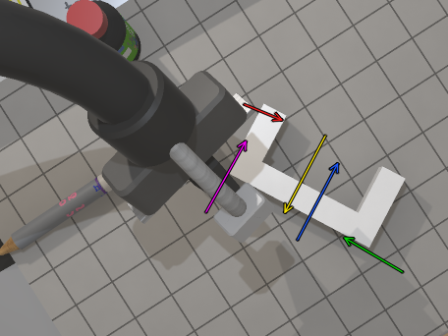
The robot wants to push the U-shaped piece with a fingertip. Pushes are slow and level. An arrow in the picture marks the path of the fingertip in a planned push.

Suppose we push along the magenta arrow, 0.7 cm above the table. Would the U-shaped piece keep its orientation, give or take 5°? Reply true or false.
false
